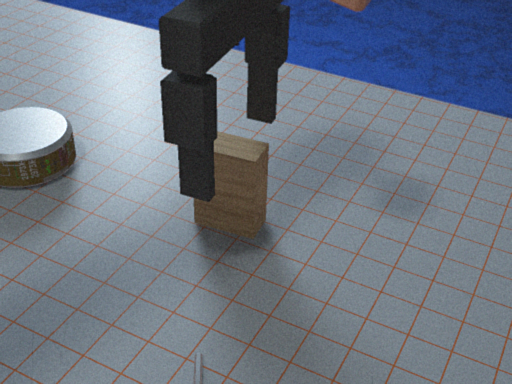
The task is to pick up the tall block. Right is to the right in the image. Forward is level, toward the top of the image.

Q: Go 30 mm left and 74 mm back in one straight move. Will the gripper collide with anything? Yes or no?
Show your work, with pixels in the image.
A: Path of the gripper's tip: [232, 153] to [182, 215]
Height above the table: 67 mm to 67 mm
After 37 mm, a finger hits the tall block at [254, 140].
Answer: Yes
